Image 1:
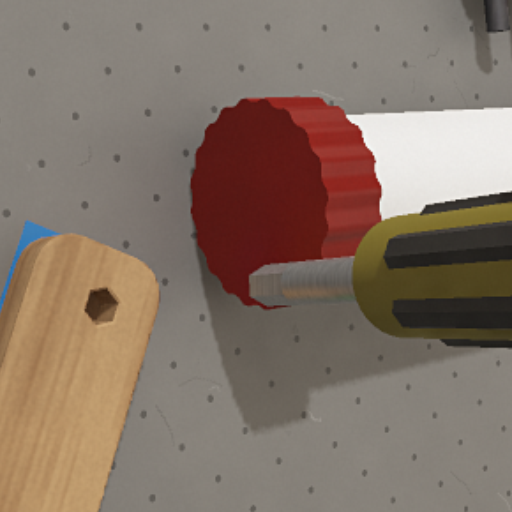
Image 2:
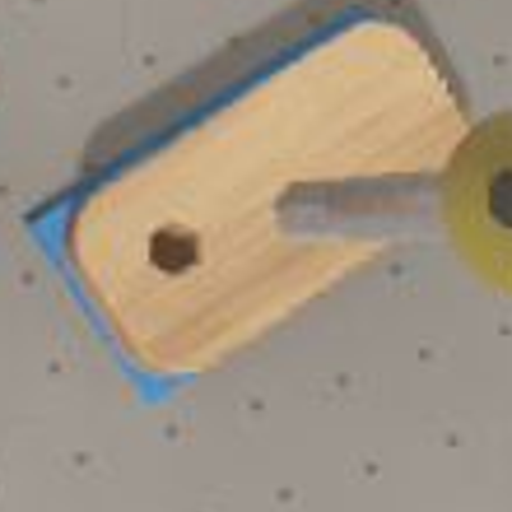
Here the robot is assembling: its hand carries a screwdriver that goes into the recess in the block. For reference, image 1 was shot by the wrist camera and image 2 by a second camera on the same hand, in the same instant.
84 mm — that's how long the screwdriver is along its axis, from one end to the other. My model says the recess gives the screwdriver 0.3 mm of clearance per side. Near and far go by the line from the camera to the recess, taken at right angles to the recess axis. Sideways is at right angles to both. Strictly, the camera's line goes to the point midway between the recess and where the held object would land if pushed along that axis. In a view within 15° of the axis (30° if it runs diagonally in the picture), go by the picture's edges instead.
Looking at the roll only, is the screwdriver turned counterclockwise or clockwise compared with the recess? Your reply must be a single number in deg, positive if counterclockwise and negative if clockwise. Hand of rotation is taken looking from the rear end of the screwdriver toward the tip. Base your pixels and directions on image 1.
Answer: 21
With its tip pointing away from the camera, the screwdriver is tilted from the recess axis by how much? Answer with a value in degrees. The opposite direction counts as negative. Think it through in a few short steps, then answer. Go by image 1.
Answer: If it were straight, the screwdriver would be seen about 35° from end-on
It's seen about 25° from end-on
Its rear end leans 35 - 25 = 10° towards the camera, so its tip points away from the camera
Answer: 10
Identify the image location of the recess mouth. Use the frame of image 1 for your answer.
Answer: (102, 306)
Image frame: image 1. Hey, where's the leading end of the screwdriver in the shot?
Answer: (264, 285)
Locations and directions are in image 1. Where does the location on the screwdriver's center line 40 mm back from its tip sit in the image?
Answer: (440, 274)
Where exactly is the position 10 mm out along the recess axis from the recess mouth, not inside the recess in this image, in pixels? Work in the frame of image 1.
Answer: (133, 305)
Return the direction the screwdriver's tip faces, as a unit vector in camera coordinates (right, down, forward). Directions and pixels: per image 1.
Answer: [-0.41, 0.03, 0.91]
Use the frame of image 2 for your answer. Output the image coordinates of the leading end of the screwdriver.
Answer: (297, 211)
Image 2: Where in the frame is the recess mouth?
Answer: (175, 247)
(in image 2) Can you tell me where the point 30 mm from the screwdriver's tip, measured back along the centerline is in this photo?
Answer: (491, 202)
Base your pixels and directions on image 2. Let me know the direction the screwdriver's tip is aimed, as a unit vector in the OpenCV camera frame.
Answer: [-0.41, 0.03, 0.91]
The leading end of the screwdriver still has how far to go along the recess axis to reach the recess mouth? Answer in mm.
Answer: 44.4 mm
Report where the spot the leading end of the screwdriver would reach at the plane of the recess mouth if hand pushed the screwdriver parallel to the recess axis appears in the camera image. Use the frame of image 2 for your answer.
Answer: (167, 261)
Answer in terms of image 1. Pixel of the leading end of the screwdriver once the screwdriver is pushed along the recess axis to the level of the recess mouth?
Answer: (101, 295)
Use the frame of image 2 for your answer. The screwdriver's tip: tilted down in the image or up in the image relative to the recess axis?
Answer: up
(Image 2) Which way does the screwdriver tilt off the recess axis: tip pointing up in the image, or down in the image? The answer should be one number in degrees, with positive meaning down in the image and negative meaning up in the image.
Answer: -8
